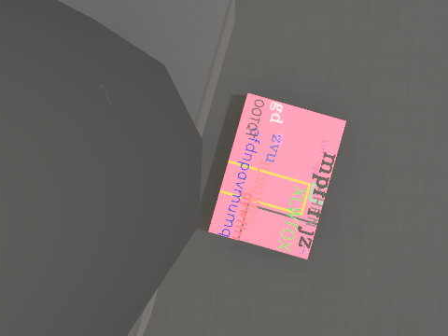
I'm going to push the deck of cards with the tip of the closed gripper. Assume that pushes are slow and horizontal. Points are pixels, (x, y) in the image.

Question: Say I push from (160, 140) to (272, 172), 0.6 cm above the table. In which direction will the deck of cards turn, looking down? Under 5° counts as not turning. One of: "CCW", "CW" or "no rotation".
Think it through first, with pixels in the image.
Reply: In the image, it goes mostly right.
The center of mass is at (276, 174).
The push's line passes through the center of mass.
Pushing right, through the center of mass, slides it with almost no turn.
Answer: no rotation
